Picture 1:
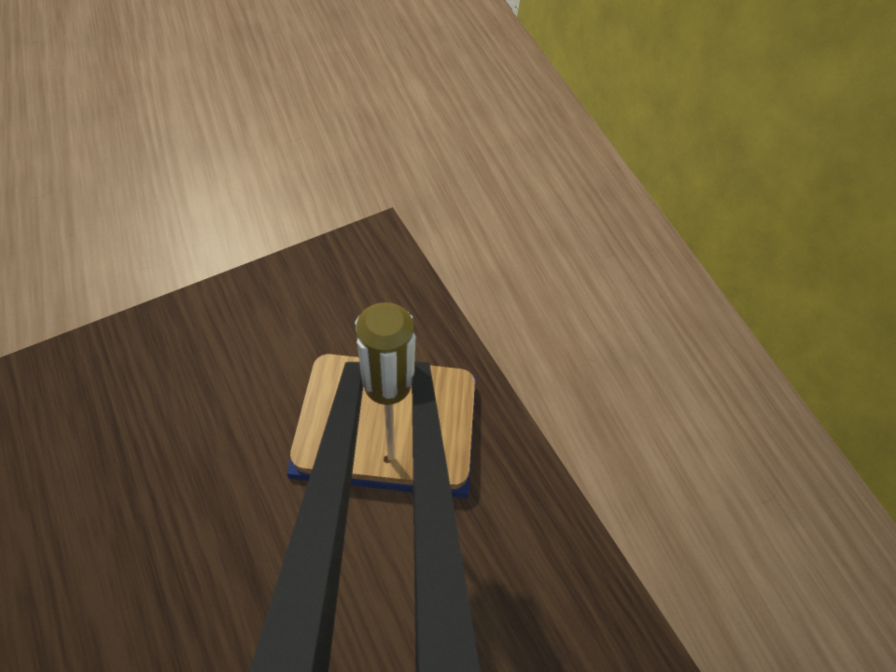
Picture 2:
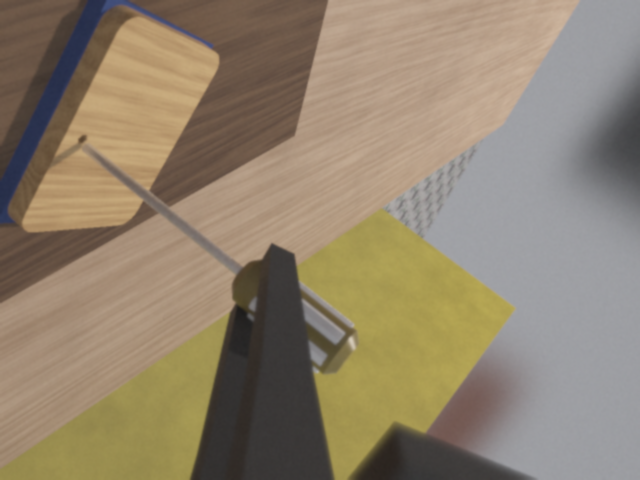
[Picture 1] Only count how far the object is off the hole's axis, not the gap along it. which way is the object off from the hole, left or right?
right
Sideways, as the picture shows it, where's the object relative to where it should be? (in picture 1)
Too far right
